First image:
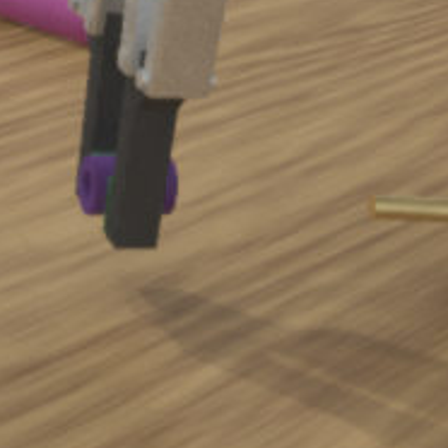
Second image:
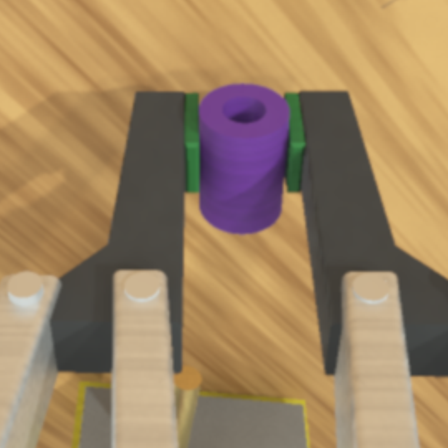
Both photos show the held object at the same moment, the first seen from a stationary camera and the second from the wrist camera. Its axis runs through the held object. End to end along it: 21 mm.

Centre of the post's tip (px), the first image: (372, 206)
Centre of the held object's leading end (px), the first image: (168, 185)
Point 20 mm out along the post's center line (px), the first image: (295, 202)
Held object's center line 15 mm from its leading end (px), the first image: (110, 185)
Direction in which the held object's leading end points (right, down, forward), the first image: [0.93, 0.05, 0.36]
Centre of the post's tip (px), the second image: (186, 377)
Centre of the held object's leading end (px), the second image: (240, 206)
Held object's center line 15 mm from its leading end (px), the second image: (242, 138)
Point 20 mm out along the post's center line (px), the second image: (198, 316)
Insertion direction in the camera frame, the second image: [-0.09, 0.77, 0.63]
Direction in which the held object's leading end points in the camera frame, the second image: [0.03, 0.78, 0.63]
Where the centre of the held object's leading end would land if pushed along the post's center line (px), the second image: (203, 384)
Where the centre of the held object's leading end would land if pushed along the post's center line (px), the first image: (369, 196)
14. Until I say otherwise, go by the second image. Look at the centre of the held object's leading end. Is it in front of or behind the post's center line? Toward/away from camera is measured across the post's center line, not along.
In front
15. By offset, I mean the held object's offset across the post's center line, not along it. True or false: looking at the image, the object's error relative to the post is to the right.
True
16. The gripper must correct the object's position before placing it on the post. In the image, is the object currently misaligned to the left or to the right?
To the right
